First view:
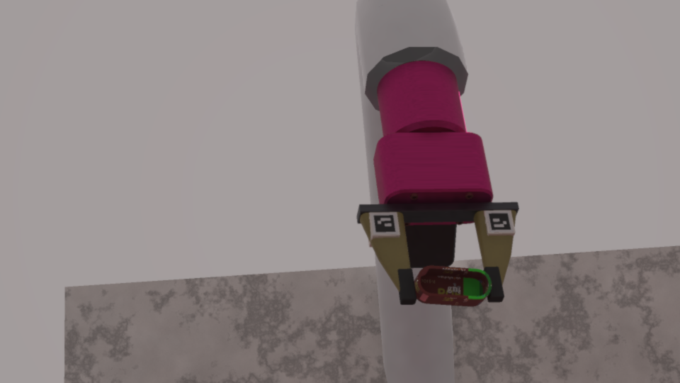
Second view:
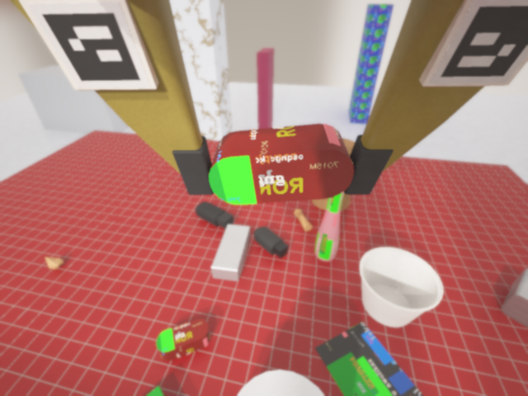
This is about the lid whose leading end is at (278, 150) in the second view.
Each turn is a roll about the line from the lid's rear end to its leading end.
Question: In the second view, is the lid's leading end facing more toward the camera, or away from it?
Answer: away

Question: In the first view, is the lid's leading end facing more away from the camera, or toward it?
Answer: toward

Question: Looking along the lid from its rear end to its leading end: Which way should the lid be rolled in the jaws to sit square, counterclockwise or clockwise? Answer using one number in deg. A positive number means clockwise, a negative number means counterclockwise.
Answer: 6
